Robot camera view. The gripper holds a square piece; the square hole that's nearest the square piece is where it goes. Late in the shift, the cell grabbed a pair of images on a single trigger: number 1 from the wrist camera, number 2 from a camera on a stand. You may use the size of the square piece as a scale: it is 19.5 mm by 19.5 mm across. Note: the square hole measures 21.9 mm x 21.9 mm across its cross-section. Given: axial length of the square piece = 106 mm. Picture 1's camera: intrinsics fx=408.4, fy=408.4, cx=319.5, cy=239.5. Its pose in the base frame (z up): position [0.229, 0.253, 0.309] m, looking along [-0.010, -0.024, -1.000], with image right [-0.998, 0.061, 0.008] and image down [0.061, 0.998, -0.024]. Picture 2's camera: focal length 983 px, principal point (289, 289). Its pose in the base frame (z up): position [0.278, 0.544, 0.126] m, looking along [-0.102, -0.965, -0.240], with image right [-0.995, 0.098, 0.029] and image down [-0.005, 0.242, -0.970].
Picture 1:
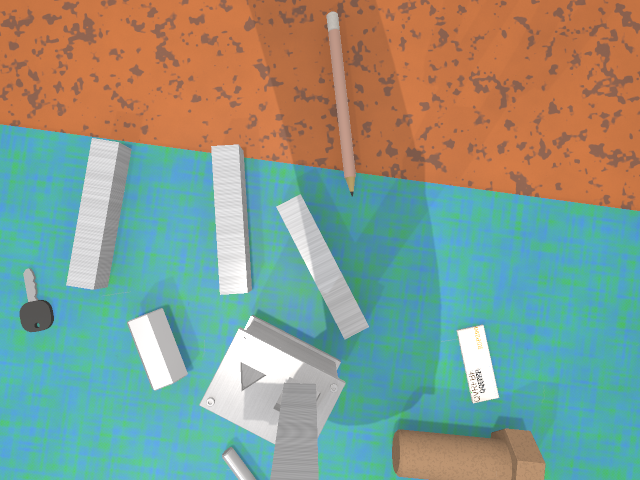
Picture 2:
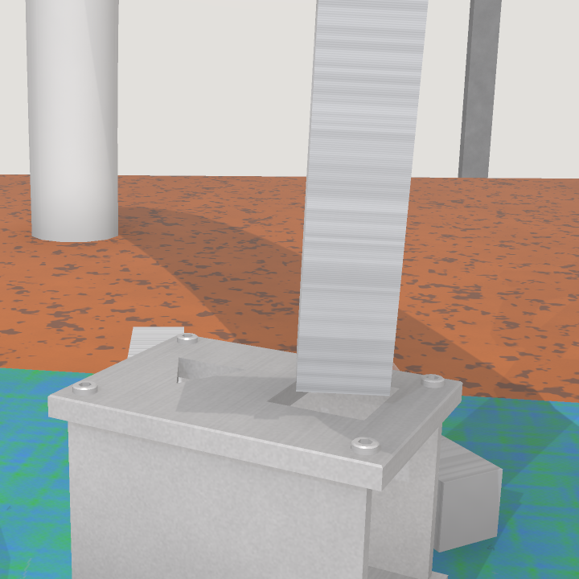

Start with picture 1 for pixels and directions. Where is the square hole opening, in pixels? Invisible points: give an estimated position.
(297, 400)

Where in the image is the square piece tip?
(299, 398)

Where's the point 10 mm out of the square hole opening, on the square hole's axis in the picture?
(296, 407)

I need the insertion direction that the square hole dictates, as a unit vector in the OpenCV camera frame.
[-0.01, 0.02, 1.00]

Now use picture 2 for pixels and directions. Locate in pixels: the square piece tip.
(341, 372)

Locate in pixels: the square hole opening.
(334, 394)

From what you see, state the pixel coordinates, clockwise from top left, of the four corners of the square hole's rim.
(266, 401), (309, 372), (399, 388), (364, 420)

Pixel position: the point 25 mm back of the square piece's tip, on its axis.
(349, 264)

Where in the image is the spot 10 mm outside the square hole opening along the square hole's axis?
(336, 350)

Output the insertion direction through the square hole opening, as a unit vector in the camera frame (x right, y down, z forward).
[-0.03, 0.97, 0.24]

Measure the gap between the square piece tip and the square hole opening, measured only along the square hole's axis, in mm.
4.1

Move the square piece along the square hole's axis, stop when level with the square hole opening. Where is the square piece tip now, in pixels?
(340, 390)

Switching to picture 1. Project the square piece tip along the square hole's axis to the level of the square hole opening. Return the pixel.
(299, 396)

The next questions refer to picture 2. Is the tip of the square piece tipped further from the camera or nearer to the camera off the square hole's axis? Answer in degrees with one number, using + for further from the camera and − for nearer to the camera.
8.1

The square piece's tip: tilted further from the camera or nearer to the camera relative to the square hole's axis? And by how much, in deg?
8.1 degrees further

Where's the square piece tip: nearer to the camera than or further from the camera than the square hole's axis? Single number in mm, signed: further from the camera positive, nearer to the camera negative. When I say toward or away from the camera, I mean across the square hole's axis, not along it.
3.0

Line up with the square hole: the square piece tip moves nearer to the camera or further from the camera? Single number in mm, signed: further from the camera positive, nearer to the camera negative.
-3.0

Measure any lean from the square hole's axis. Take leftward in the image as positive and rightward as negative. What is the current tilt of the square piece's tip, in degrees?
1.6°

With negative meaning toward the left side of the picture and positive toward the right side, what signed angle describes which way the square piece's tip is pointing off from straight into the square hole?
-1.6°

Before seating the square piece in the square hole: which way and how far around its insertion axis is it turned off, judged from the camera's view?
counterclockwise 24.7°

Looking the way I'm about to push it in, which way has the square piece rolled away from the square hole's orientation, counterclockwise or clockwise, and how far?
Counterclockwise, 24.7°.
